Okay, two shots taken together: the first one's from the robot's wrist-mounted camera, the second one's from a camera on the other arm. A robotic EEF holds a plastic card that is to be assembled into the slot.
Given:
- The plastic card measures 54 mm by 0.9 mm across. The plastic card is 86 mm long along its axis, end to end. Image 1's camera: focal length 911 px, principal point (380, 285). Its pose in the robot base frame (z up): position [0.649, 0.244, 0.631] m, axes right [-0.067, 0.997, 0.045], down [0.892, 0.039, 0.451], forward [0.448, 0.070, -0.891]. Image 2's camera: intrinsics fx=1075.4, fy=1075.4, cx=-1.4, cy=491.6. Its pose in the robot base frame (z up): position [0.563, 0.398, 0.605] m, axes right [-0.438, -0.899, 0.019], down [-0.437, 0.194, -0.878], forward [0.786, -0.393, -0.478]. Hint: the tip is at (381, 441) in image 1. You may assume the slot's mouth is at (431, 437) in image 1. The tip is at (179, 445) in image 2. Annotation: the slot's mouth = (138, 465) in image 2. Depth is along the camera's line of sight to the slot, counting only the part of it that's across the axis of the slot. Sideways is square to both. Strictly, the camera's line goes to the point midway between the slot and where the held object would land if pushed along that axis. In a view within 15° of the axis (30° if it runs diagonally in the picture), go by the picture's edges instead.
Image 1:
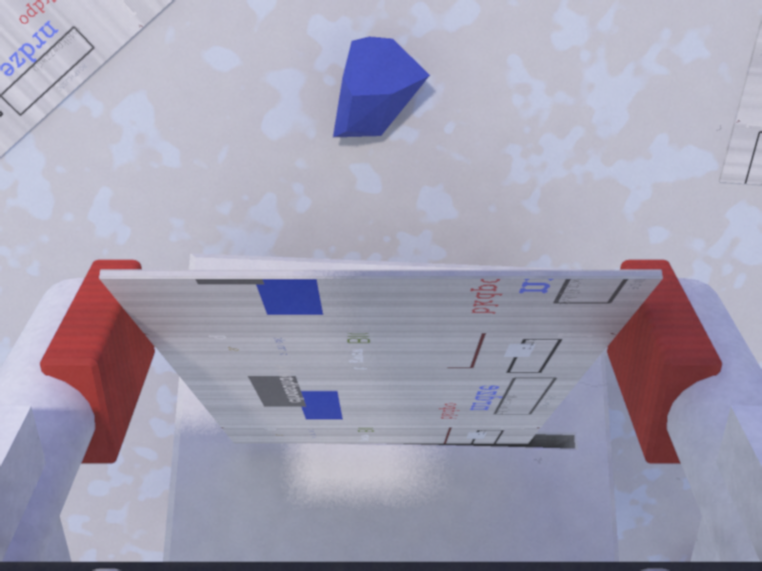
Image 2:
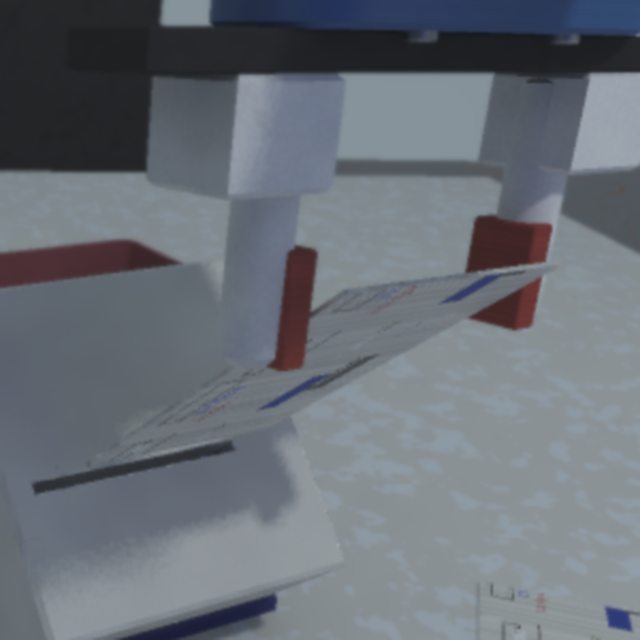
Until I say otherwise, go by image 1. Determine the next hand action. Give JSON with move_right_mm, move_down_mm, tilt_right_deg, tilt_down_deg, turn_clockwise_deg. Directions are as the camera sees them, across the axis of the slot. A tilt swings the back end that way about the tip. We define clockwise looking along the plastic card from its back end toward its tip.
{"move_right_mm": 10.0, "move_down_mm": -1.6, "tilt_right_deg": 5, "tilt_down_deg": 1, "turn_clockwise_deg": 1}
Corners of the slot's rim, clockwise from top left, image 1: (284, 426), (575, 434), (575, 448), (284, 440)
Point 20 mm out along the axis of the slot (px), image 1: (447, 417)
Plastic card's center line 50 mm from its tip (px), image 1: (381, 370)
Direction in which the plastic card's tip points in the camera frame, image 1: [0.00, 0.35, 0.94]
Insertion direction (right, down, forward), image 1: [-0.08, 0.33, 0.94]
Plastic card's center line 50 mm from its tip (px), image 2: (319, 361)
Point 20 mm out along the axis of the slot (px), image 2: (178, 437)
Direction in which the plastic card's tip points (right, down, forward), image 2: [-0.40, 0.29, 0.87]
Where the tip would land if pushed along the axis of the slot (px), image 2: (171, 451)
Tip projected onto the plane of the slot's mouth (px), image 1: (379, 445)
